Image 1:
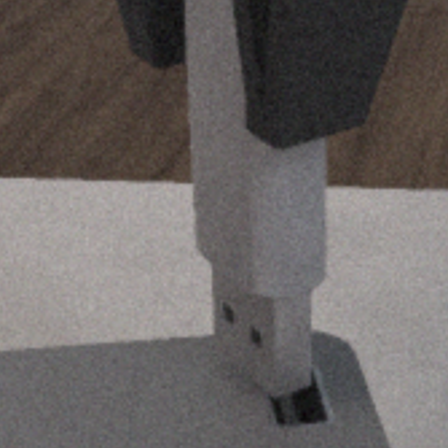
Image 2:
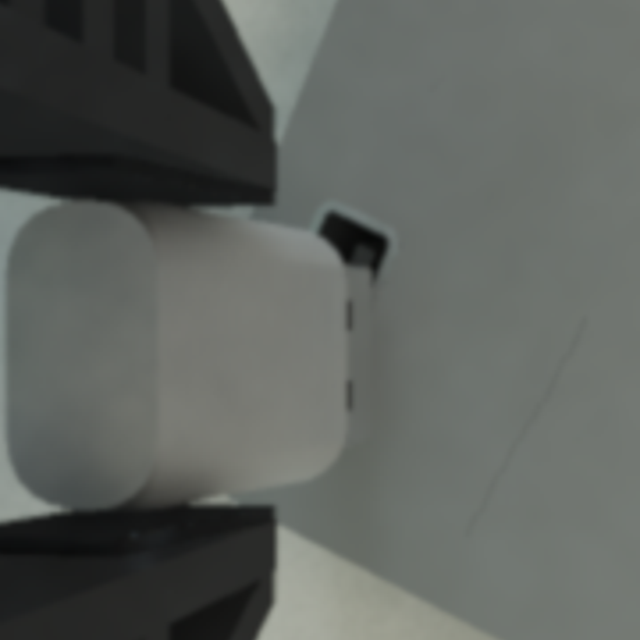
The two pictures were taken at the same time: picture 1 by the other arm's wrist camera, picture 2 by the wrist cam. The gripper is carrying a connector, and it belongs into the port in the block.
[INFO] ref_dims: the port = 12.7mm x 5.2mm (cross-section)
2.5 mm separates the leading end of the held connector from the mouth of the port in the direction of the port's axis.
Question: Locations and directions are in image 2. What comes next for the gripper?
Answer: Tilt the connector's back end 5 deg toward the bottom of the picture and 4 deg to the far side, pivoting on its tip. Twist it 25 deg clockwise, as seen from its back end. Shift the connector 3.6 mm toward the top of the picture and 1.1 mm to the far side. Then slide it straight in.
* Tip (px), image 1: (262, 366)
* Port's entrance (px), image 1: (295, 395)
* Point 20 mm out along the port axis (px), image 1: (291, 212)
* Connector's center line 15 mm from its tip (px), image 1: (258, 237)
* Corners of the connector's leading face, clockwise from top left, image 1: (213, 347), (249, 334), (312, 386), (274, 400)
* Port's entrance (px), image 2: (326, 305)
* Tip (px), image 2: (340, 355)
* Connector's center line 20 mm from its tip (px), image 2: (241, 355)
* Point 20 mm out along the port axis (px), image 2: (211, 330)
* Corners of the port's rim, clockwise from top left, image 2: (327, 207), (393, 238), (324, 403), (260, 371)
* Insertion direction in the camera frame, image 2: [0.32, -0.10, 0.94]
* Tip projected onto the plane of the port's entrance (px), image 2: (352, 352)
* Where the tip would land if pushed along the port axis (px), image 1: (262, 388)

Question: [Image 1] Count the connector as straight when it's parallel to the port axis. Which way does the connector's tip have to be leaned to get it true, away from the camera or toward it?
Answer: Toward
